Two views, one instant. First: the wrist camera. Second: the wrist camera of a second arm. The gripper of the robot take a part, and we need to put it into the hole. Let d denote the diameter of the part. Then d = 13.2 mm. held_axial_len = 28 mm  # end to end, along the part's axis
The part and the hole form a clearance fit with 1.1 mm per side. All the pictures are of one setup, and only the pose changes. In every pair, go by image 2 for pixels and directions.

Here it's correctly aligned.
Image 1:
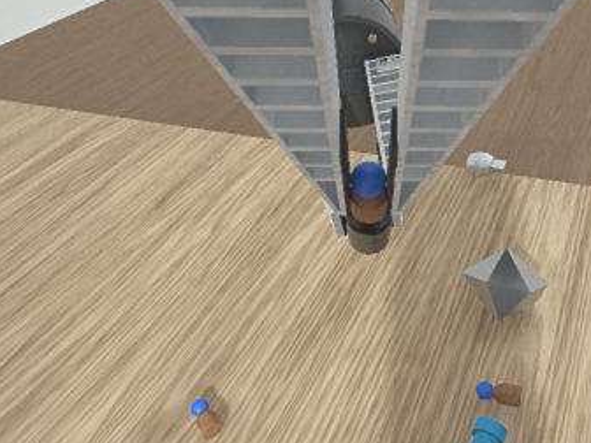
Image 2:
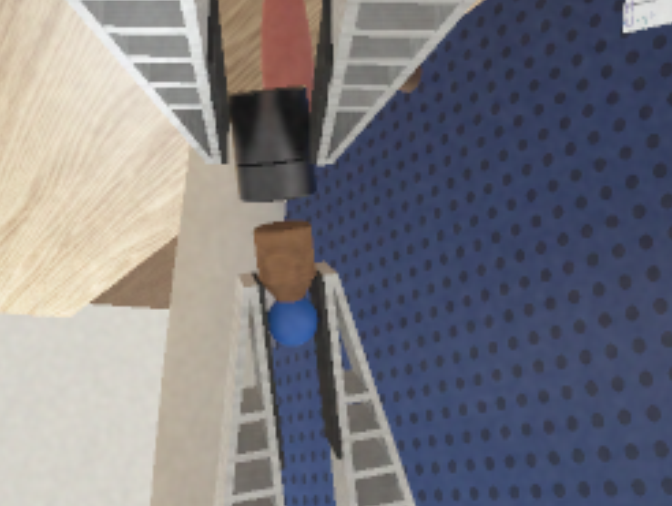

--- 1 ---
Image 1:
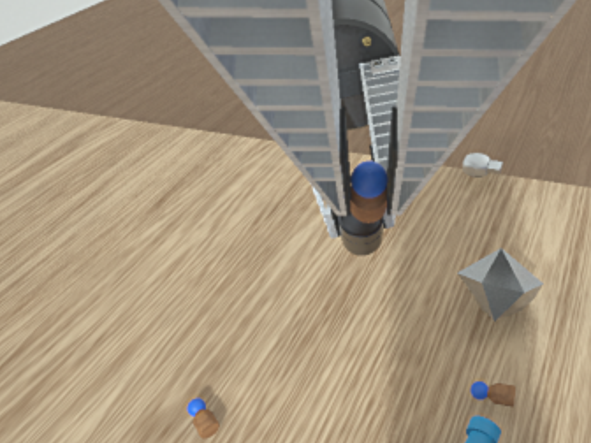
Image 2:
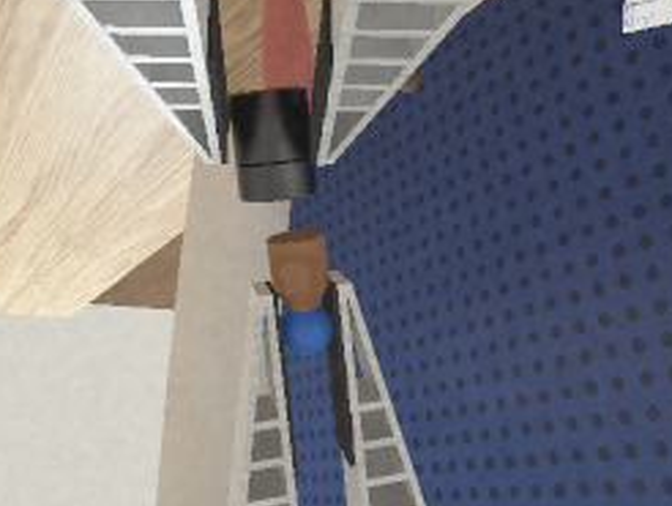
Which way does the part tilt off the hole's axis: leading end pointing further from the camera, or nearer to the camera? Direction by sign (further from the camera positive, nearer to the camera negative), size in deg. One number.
0
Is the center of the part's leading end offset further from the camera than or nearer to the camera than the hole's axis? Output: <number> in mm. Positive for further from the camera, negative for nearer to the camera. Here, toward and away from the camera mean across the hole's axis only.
0.7
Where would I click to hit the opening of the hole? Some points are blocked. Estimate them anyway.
[278, 195]
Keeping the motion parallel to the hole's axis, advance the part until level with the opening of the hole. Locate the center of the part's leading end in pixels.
[290, 194]

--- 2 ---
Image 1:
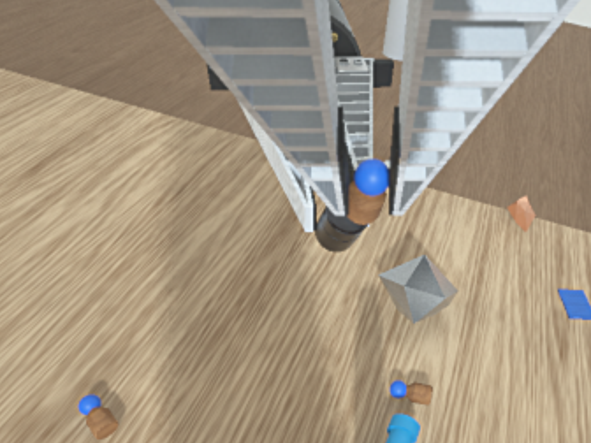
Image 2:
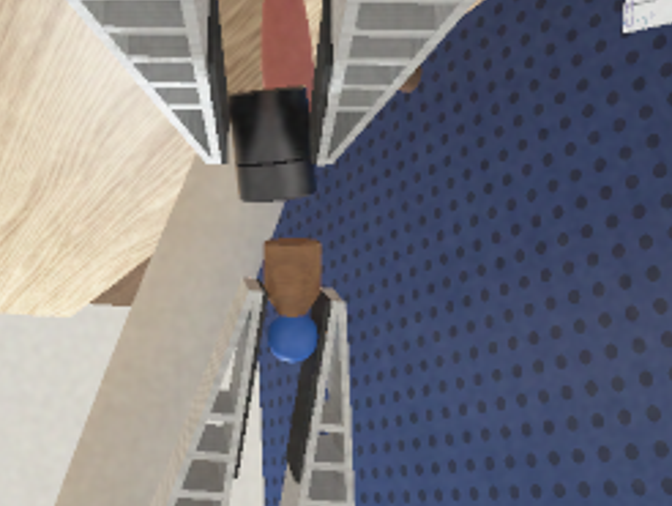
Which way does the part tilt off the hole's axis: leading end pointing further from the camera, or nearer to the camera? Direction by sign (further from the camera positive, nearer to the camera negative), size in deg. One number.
6
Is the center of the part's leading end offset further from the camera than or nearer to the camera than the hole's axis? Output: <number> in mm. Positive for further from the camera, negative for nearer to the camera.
3.0
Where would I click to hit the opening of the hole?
[278, 195]
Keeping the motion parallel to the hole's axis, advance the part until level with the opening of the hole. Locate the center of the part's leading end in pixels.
[286, 193]
